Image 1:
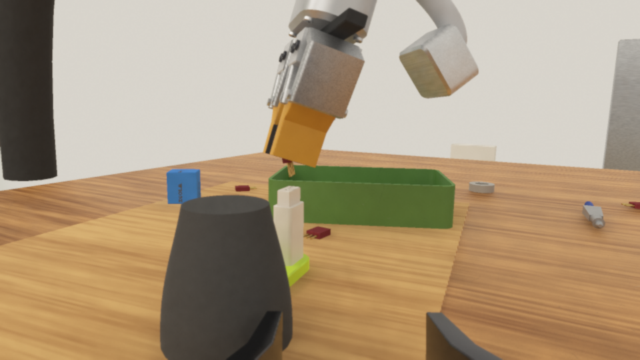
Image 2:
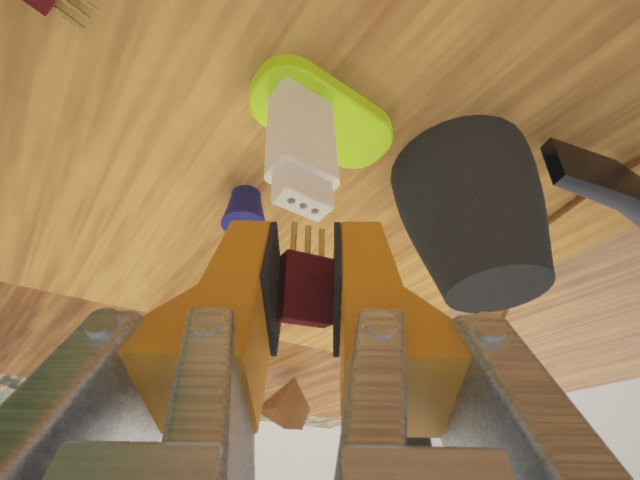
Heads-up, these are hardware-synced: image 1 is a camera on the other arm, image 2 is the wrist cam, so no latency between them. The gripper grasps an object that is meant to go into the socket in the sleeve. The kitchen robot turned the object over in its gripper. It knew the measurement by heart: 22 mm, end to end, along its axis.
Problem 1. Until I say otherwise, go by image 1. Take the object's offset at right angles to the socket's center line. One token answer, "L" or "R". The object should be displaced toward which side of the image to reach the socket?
L

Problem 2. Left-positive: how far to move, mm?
2 mm

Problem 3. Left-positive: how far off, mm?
-2 mm

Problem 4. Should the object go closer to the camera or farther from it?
Farther

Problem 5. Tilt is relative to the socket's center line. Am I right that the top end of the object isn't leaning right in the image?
Yes

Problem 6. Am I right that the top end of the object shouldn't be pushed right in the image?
No

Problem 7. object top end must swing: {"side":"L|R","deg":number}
{"side":"R","deg":9.9}
